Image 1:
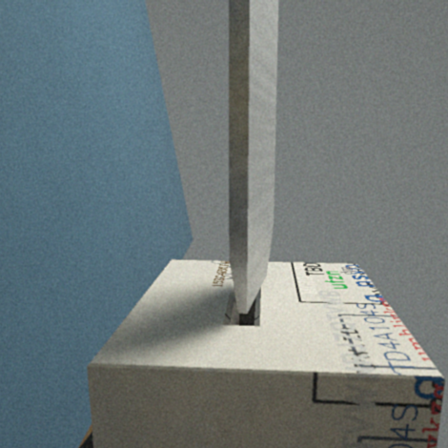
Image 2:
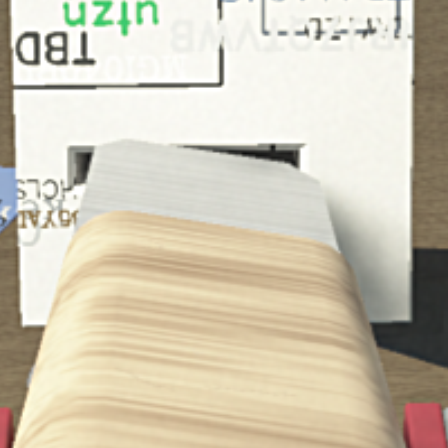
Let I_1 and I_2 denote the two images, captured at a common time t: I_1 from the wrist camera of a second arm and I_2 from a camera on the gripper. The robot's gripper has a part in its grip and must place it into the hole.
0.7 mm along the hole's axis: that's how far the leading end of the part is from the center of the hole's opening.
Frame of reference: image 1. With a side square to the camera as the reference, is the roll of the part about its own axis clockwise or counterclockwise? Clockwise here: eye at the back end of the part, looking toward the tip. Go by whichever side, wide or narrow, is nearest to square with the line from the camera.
clockwise
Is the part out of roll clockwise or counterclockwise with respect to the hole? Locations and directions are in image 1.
clockwise
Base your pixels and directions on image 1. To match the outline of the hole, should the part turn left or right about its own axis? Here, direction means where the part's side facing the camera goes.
right
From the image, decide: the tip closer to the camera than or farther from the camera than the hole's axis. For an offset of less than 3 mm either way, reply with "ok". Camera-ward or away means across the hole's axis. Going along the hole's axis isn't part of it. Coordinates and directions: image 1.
ok
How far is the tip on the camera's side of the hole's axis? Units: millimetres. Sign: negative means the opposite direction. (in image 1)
+1.8
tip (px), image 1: [254, 292]
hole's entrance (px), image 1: [245, 292]
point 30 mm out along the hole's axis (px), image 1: [247, 88]
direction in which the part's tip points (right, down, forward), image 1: [-0.01, 0.98, 0.21]
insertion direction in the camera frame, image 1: [-0.01, 0.98, 0.21]
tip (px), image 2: [205, 156]
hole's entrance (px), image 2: [187, 169]
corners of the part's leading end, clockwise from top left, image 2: [125, 138], [287, 163], [285, 175], [123, 150]
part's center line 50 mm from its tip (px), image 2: [207, 312]
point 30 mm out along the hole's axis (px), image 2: [185, 252]
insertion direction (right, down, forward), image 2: [0.00, -0.21, 0.98]
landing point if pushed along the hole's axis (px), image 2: [205, 155]
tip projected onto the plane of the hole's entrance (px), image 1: [254, 296]
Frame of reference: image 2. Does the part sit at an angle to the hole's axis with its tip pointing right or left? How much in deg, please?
0°
